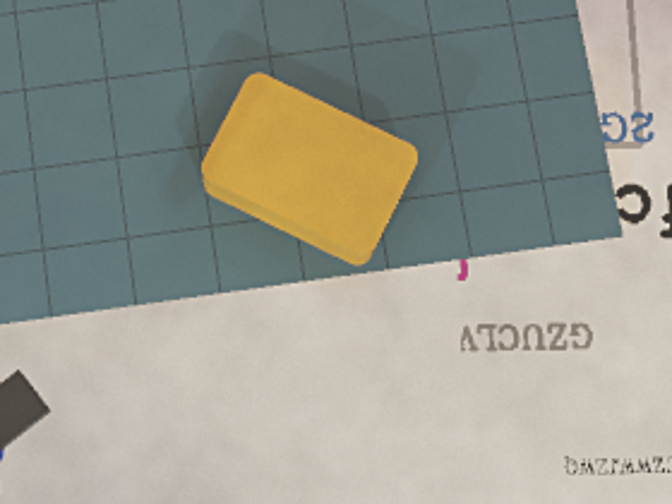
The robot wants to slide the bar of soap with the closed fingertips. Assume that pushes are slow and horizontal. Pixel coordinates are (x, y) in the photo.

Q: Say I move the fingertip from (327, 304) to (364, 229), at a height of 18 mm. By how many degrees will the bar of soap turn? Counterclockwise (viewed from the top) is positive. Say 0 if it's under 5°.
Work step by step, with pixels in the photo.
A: In the photo, it goes mostly up.
The center of mass is at (308, 170). Projected to the push's height, it's at (309, 166).
The push's line passes right of the center of mass.
Pushing up, right of the center of mass, turns it counterclockwise.
Answer: 17
